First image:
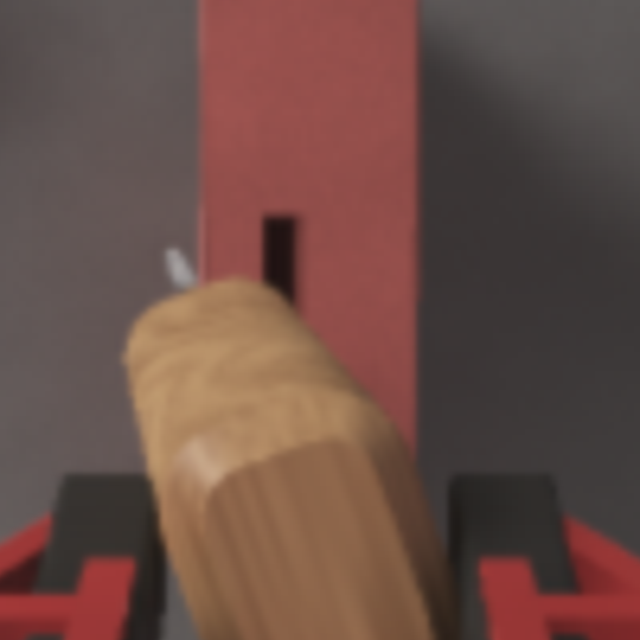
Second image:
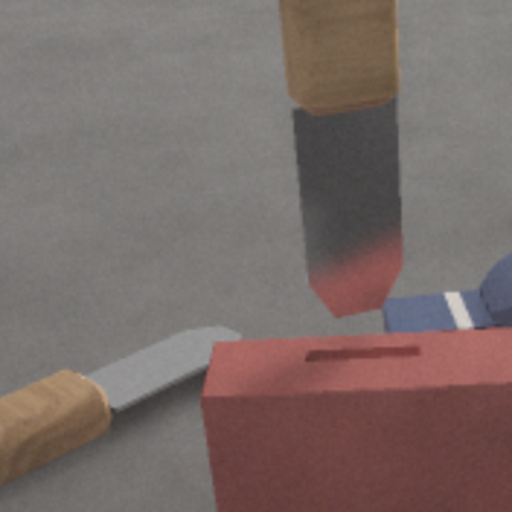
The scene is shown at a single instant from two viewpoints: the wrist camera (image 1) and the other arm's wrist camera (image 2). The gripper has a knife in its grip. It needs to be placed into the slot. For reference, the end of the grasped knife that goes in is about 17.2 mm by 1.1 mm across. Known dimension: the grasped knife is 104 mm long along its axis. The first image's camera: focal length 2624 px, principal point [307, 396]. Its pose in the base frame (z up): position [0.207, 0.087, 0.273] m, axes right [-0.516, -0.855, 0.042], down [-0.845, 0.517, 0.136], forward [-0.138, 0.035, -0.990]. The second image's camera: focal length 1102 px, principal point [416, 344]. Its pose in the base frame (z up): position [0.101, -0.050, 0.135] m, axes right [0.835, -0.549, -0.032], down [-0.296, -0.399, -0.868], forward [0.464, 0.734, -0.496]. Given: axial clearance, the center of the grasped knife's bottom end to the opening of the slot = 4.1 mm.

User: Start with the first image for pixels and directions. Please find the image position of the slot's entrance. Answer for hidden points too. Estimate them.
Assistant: [282, 323]
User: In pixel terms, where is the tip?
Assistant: [200, 337]
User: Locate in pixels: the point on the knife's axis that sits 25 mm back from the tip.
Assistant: [217, 372]
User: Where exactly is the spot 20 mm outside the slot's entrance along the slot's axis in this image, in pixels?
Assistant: [290, 350]
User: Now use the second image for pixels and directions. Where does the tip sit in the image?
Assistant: [358, 312]
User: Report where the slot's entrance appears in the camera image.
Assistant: [363, 353]
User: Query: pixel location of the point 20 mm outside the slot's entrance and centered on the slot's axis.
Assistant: [356, 248]
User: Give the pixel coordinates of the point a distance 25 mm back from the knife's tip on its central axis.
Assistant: [349, 183]
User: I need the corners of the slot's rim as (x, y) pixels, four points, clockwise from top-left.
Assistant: [306, 350], [420, 345], [420, 356], [305, 361]
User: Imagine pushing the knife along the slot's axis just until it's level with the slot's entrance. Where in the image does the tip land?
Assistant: [359, 333]
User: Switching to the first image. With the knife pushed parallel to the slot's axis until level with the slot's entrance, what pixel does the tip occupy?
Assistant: [200, 331]
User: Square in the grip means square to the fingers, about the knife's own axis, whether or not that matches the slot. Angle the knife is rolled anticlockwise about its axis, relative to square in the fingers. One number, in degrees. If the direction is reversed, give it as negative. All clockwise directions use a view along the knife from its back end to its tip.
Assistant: 19
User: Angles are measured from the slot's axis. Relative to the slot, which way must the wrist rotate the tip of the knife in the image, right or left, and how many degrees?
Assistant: Right, 3 degrees
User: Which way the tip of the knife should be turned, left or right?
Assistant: It should be turned to the right.
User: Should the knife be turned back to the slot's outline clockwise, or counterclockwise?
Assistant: clockwise
